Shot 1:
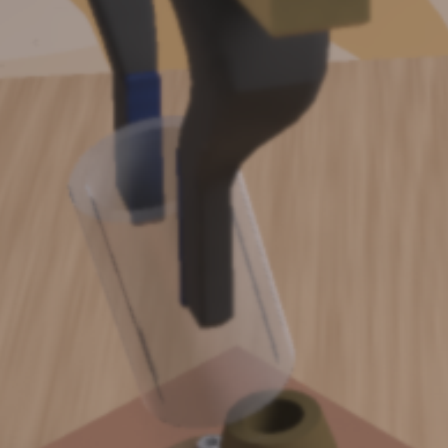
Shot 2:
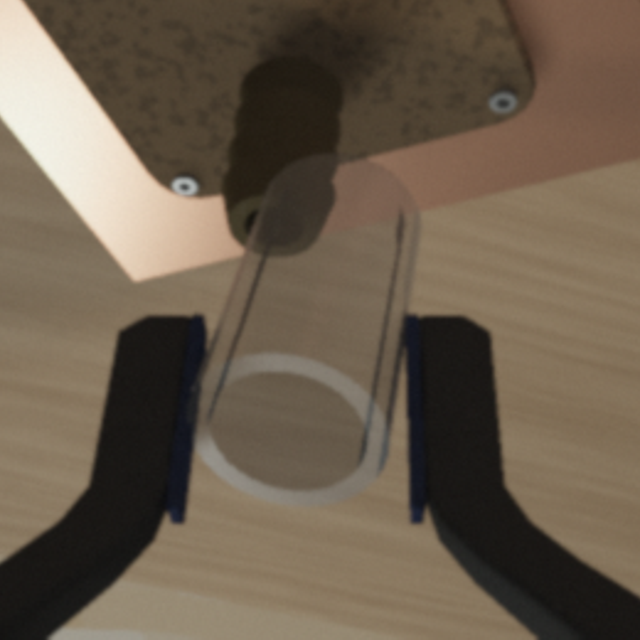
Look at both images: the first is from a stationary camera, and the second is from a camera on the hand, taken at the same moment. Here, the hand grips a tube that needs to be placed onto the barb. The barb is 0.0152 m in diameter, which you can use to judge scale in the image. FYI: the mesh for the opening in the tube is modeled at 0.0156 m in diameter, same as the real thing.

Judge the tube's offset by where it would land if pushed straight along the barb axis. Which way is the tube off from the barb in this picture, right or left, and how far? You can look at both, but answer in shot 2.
Right, 8.3 mm
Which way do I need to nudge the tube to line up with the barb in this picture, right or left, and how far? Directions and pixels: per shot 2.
Left, 8.3 mm
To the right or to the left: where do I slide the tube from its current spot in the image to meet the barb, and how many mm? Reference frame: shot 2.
To the left, 8.3 mm
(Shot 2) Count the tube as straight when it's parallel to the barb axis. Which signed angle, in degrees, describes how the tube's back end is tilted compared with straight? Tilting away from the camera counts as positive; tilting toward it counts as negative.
-11°
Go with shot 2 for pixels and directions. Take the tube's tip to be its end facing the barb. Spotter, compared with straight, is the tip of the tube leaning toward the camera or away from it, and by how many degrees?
Away from the camera, 11°
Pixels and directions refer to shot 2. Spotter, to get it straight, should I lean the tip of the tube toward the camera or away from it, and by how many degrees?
Toward the camera, 11°
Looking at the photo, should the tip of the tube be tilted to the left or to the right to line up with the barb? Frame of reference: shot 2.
To the left.
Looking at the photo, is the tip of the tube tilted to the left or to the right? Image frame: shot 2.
To the right.
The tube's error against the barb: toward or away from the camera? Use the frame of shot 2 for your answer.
Toward
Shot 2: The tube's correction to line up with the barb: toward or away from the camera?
Away
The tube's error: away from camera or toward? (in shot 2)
Toward the camera.
